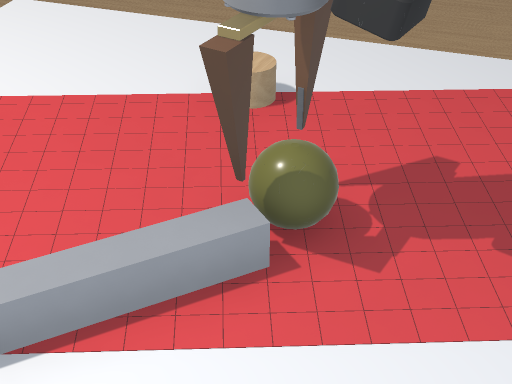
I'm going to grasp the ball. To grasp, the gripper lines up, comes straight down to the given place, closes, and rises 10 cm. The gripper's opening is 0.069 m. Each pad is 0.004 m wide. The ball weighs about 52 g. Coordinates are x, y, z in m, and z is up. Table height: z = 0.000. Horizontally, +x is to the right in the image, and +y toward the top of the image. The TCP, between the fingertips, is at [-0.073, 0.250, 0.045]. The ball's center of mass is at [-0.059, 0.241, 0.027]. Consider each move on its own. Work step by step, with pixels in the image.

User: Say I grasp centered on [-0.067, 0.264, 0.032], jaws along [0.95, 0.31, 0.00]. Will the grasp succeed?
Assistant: Open fingertips: [228, 167] and [331, 150]
Their height above the table: 0.032 m
Way in: clear.
The fingers overlap it by 0.012 m from their tips.
They only catch its edge, so the first finger pushes it aside.
Answer: No.

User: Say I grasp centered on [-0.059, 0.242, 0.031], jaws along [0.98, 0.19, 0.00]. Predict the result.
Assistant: Open fingertips: [238, 184] and [348, 173]
Their height above the table: 0.031 m
Way in: clear.
The fingers overlap it by 0.024 m from their tips.
Width at the pads: 0.053 m
Once gripped, the pads press on it about 10° from head-on.
Weight: about 52 g
Center of mass: [293, 184], 0.000 m horizontally from the middle of where it's gripped
The pads can hold that.
Answer: It's held firmly, and lifts cleanly.
